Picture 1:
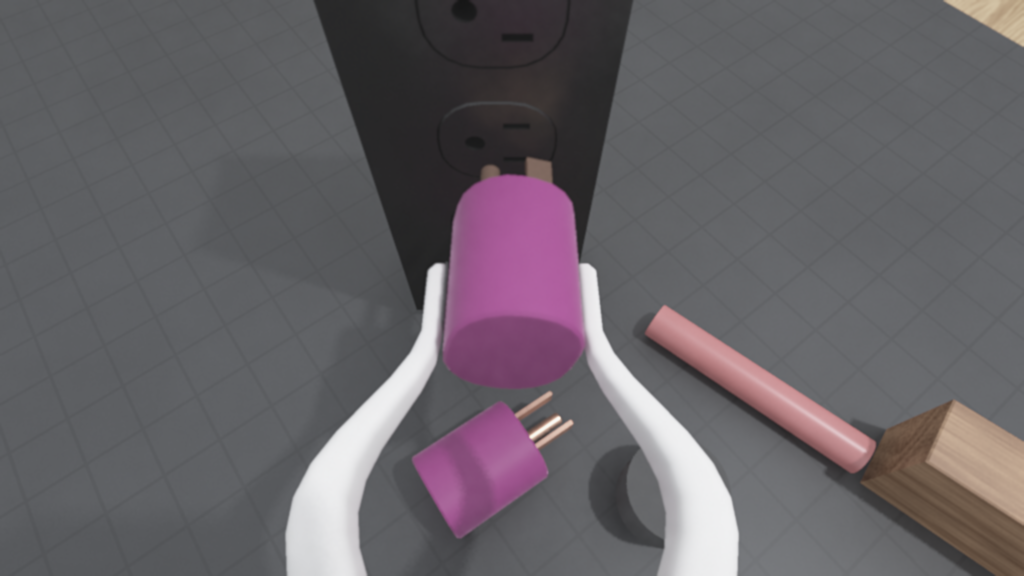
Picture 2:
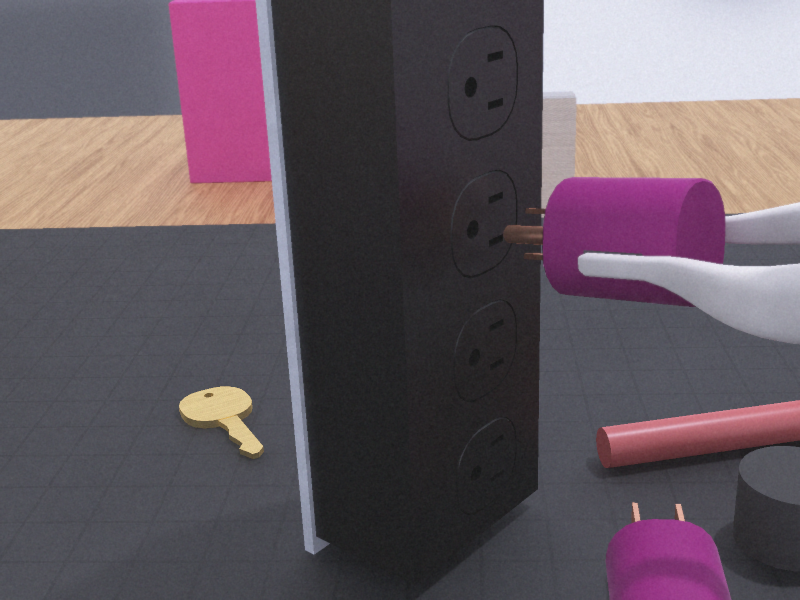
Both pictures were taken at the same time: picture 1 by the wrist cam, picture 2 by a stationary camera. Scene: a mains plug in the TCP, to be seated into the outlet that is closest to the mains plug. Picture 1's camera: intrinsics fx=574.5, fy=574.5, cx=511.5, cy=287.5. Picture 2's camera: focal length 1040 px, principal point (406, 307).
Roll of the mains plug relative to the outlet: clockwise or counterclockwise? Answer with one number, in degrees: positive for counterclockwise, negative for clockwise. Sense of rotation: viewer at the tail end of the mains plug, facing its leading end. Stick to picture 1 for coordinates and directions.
-15
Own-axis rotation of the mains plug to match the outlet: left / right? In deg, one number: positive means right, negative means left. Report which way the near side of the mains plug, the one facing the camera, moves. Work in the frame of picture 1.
-15
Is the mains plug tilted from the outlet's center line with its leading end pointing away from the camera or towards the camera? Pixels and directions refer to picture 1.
away
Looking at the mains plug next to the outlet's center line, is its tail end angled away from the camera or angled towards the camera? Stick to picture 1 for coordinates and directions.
towards
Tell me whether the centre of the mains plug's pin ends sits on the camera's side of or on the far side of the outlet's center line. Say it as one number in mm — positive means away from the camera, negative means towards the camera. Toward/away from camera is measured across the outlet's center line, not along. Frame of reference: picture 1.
2.2
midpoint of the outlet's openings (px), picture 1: (497, 143)
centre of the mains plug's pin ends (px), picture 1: (512, 175)
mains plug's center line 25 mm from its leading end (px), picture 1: (512, 248)
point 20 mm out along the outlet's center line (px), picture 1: (496, 204)
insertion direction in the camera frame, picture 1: [0.00, -0.88, 0.47]
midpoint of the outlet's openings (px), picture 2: (485, 224)
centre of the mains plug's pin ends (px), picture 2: (519, 233)
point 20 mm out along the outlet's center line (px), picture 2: (545, 237)
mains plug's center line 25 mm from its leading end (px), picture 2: (598, 237)
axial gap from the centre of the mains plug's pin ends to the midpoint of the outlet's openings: 8.8 mm
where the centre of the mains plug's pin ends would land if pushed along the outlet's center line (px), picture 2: (493, 228)
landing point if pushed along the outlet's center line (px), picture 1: (512, 149)
